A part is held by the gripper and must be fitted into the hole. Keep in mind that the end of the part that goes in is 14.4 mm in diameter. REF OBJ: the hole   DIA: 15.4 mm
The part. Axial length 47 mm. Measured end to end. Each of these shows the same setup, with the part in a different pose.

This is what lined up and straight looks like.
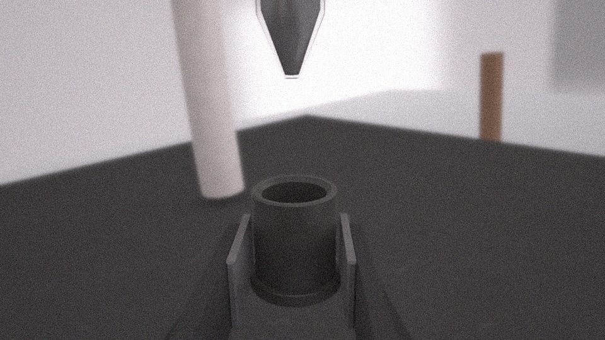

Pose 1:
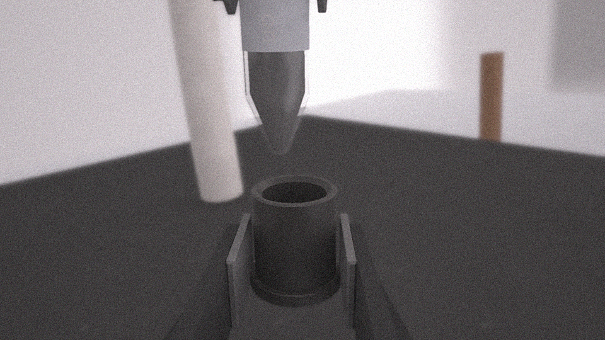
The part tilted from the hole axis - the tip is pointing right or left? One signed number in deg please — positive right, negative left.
0
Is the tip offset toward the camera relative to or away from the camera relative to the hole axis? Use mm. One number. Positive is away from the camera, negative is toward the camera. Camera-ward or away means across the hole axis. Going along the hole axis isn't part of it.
1.5
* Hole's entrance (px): (294, 188)
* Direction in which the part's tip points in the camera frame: [0.02, 0.94, 0.34]

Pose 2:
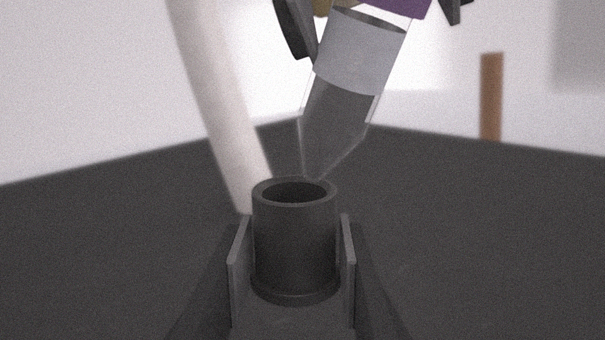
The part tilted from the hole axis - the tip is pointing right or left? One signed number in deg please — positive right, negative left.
-18
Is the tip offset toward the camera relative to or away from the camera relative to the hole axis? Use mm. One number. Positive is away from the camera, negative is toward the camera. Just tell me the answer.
-6.2
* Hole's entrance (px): (294, 188)
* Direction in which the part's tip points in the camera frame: [-0.29, 0.83, 0.47]

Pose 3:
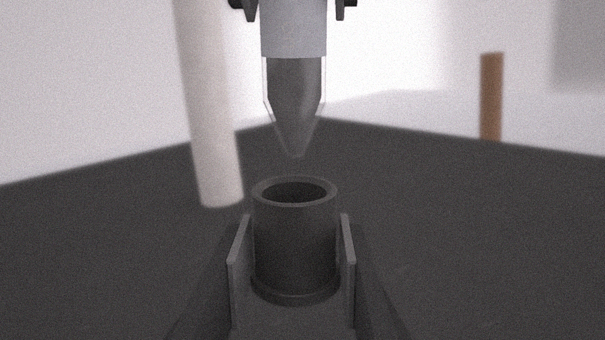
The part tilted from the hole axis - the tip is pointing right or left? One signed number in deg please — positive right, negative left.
0
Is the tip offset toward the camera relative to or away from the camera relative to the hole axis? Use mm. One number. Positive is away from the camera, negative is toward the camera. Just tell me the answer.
3.0
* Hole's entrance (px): (294, 188)
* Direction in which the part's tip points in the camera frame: [0.01, 0.95, 0.33]

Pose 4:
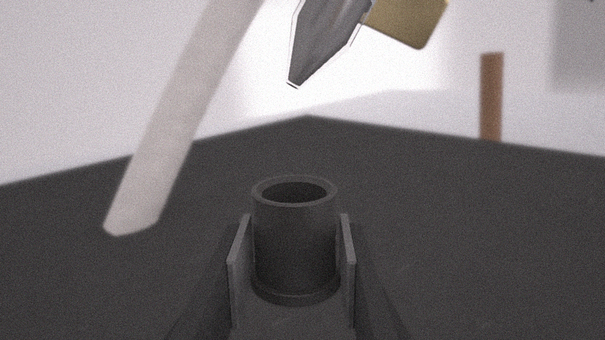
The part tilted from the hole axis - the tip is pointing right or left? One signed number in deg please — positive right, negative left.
-30
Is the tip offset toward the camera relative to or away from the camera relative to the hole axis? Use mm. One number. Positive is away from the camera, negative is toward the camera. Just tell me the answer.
0.0
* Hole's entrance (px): (294, 188)
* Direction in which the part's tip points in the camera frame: [-0.48, 0.88, 0.02]
